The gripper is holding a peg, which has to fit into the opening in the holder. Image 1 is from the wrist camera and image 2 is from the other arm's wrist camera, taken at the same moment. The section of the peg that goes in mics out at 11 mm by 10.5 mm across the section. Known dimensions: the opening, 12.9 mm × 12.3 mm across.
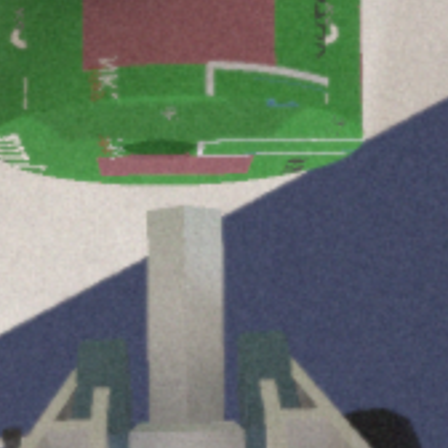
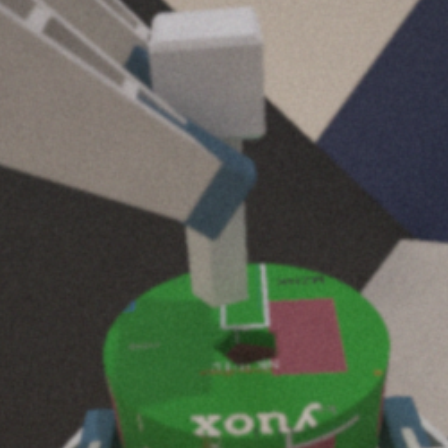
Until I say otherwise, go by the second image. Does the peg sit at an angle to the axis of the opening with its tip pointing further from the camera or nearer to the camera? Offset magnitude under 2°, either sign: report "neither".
neither
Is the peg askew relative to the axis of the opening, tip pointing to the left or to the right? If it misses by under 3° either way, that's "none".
none
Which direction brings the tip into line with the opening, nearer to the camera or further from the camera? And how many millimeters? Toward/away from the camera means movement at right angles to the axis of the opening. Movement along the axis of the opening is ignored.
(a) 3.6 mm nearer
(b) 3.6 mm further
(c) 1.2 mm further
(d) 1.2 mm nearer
a
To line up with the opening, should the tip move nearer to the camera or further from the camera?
Nearer
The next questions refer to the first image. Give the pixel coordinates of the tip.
(184, 211)
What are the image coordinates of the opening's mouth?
(159, 149)
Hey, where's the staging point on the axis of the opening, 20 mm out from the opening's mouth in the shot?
(161, 279)
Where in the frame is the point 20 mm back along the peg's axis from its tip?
(185, 345)
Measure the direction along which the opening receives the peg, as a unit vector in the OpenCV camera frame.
[-0.01, -1.00, 0.03]
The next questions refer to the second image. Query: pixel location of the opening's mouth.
(248, 344)
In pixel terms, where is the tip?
(222, 291)
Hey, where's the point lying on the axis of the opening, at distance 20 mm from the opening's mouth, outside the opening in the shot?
(245, 255)
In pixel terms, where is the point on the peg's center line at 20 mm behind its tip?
(216, 192)
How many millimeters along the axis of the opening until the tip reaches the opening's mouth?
10.5 mm
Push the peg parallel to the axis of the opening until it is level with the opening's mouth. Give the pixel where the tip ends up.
(225, 335)
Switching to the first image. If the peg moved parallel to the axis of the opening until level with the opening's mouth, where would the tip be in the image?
(183, 142)
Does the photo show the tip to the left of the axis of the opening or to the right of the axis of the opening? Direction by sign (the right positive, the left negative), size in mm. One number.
3.7
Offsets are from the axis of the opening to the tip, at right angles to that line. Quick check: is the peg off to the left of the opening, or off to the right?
It's off to the right.
